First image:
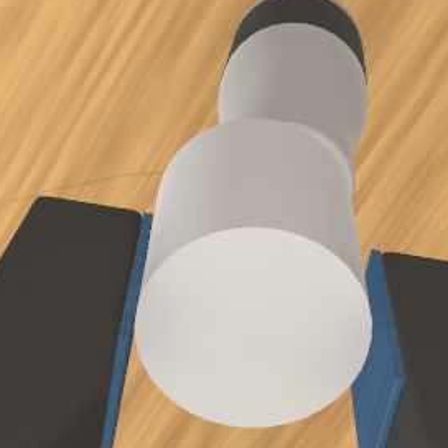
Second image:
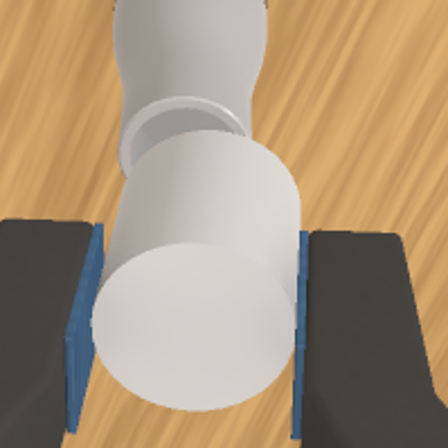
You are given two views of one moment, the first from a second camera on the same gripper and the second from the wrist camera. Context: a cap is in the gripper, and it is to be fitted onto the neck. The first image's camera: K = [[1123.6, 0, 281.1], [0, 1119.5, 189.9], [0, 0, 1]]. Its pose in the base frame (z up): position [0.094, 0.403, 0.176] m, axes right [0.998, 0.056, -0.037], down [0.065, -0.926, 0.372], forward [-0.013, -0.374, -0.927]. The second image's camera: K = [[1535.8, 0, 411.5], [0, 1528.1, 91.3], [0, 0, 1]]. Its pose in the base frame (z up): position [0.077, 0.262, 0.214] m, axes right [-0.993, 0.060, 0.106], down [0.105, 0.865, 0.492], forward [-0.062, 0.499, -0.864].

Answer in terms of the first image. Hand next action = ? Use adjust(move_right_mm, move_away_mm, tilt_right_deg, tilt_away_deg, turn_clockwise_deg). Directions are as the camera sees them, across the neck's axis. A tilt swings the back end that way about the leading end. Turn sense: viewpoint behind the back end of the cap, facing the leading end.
adjust(3.0, 1.4, -4, -3, 0)

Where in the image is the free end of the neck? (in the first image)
(285, 189)

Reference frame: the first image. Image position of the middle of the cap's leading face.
(254, 206)

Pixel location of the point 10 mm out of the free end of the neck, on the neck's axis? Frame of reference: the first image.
(281, 225)

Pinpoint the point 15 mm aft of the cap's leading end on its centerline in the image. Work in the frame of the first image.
(253, 279)

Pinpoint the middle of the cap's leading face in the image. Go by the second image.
(211, 207)

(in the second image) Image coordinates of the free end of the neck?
(185, 155)

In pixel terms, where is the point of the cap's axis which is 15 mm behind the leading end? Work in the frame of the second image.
(201, 280)

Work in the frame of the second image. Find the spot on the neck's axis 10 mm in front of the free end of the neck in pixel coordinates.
(183, 202)

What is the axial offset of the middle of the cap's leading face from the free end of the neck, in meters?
0.009 m

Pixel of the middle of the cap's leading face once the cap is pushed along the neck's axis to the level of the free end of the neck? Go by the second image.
(212, 163)

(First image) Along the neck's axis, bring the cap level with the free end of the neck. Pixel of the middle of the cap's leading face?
(259, 174)

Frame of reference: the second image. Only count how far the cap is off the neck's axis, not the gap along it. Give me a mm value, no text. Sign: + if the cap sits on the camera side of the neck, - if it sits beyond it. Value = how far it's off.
-1
